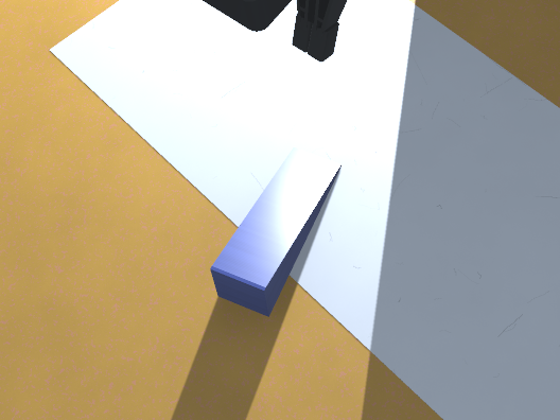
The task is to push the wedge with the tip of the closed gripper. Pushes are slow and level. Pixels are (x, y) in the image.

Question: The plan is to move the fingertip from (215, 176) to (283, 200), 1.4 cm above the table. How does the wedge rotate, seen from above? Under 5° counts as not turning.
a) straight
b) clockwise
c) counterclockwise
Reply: b
